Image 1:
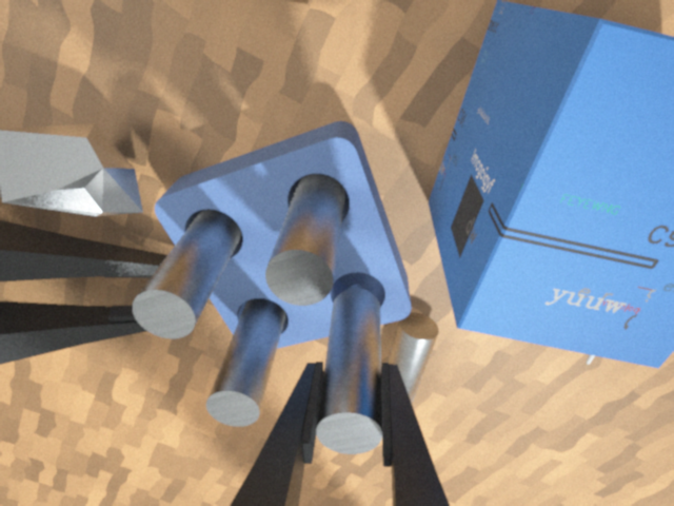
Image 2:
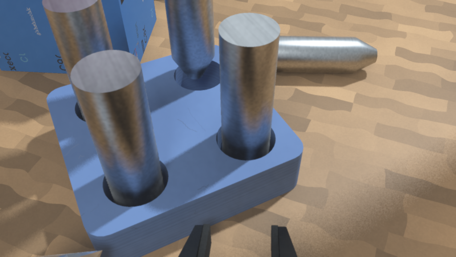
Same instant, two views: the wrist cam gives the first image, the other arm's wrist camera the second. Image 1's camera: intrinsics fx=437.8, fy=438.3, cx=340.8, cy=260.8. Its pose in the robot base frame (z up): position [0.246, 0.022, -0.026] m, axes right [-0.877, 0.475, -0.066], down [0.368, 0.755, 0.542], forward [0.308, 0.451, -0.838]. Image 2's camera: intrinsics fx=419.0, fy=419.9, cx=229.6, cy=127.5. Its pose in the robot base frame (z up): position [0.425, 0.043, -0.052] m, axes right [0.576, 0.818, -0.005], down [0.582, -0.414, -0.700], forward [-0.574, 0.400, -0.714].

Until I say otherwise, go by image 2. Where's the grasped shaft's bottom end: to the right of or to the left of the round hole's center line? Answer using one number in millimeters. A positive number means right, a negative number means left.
-2
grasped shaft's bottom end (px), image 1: [357, 291]
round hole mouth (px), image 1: [357, 295]
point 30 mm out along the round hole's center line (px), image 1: [354, 348]
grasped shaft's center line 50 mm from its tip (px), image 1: [351, 390]
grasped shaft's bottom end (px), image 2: [194, 74]
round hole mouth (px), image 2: [199, 74]
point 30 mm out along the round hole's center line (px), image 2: [194, 12]
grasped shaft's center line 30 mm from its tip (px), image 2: [189, 12]
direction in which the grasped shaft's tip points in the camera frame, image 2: [0.01, 0.70, 0.71]
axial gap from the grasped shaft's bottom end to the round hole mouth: 0 mm
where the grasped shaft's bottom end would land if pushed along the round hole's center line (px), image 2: [195, 74]
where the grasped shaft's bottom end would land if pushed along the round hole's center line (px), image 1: [357, 291]
